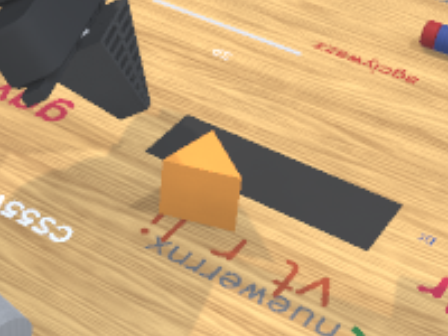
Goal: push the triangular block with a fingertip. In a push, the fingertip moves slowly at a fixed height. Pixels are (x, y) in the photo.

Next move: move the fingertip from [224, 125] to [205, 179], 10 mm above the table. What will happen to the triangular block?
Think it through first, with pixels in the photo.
In the photo, it goes mostly down.
The center of mass is at [202, 182]. Projected to the push's height, it's at [201, 192].
The push's line passes through the center of mass.
Pushing down, through the center of mass, slides it with almost no turn.
Answer: It slides along with almost no turn.
